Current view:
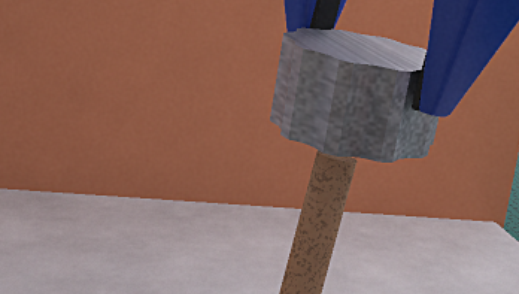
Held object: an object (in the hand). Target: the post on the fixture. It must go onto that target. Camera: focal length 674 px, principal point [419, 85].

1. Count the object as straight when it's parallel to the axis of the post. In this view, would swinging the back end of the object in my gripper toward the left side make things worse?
Yes

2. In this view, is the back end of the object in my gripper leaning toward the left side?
Yes

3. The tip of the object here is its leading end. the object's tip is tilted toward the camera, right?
no

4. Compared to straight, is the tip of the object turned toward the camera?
No
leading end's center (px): [352, 130]
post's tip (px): [337, 155]
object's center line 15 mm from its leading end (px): [366, 56]
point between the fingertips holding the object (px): [361, 89]
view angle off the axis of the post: 79°
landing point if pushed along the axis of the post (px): [345, 157]
